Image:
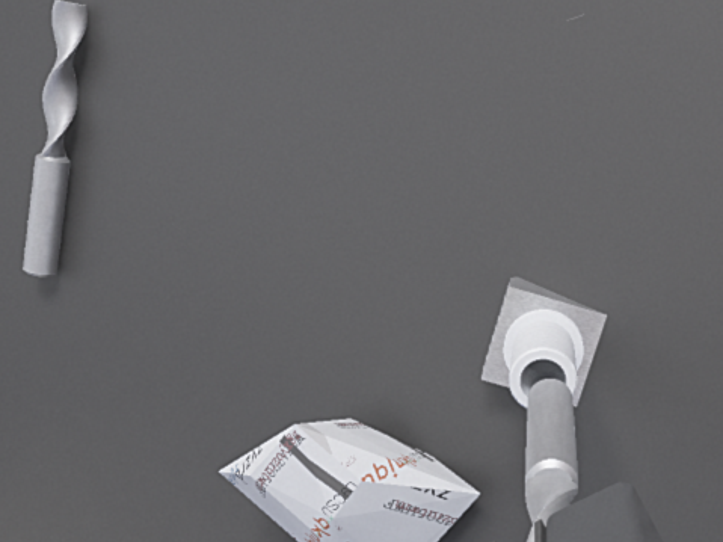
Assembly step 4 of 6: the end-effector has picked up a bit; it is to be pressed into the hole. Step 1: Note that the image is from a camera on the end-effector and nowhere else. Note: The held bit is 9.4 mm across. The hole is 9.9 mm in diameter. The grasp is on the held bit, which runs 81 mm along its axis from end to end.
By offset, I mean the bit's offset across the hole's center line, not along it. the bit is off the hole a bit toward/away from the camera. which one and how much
away, 2.9 mm
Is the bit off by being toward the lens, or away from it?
Away from the lens, 2.9 mm.
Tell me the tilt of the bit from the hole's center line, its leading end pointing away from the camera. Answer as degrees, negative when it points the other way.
-5
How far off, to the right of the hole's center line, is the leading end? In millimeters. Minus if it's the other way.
1.5
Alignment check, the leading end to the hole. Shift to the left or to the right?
Left
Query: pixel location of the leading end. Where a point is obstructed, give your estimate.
(550, 397)
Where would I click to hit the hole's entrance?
(543, 381)
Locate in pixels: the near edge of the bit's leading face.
(550, 381)
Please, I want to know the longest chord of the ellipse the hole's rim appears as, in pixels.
47
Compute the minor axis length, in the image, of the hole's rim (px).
44
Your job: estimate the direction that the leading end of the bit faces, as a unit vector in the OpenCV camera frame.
[-0.01, -0.36, 0.93]
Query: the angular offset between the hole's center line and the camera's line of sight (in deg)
19
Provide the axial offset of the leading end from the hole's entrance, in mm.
2.1
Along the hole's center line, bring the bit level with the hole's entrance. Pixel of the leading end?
(550, 394)
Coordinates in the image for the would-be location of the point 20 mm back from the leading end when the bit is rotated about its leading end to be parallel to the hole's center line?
(550, 433)
